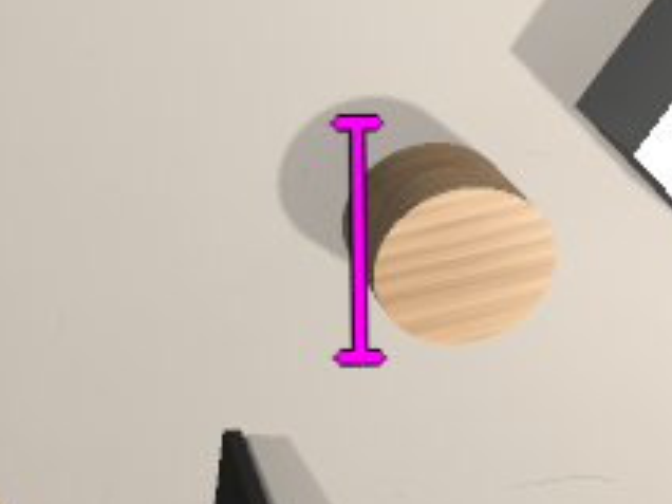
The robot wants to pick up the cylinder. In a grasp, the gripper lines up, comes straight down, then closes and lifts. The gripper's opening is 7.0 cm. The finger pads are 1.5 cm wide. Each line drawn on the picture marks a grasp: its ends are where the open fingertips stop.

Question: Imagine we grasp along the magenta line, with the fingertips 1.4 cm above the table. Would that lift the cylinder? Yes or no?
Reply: No
